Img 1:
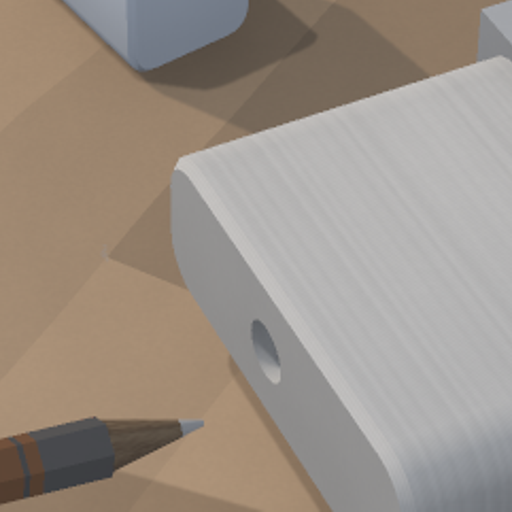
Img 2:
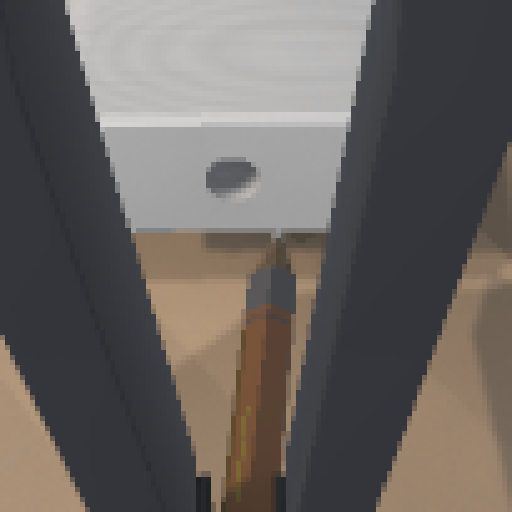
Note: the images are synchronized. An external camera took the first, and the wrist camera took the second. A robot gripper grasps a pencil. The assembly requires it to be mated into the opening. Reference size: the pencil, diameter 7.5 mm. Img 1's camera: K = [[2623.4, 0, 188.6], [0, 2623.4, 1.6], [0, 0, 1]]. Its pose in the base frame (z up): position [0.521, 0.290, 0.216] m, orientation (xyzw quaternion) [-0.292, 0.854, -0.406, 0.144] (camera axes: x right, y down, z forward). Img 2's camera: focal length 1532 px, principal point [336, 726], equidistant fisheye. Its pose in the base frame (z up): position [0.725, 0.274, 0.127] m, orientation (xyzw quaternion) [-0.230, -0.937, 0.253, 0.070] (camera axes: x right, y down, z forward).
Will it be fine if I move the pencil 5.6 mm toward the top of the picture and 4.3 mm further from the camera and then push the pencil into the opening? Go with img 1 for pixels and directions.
No. Tilt the pencil's back end 6° toward the bottom of the picture and 3° further from the camera, pivoting on its leading end. Then make that move, and guide it straight in.
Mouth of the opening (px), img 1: [265, 351]
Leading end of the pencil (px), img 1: [203, 422]
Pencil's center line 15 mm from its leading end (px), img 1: [86, 450]
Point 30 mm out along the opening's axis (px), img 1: [41, 430]
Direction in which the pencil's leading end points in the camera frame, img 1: [0.92, -0.17, 0.35]
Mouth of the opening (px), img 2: [232, 179]
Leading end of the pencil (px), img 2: [278, 232]
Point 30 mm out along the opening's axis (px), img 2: [225, 318]
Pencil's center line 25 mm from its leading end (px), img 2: [267, 341]
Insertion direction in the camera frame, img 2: [-0.01, -0.86, 0.51]
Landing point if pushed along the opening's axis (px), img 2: [279, 180]
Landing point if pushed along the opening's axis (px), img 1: [291, 391]

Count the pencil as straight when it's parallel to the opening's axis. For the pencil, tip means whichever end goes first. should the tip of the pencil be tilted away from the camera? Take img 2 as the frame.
no
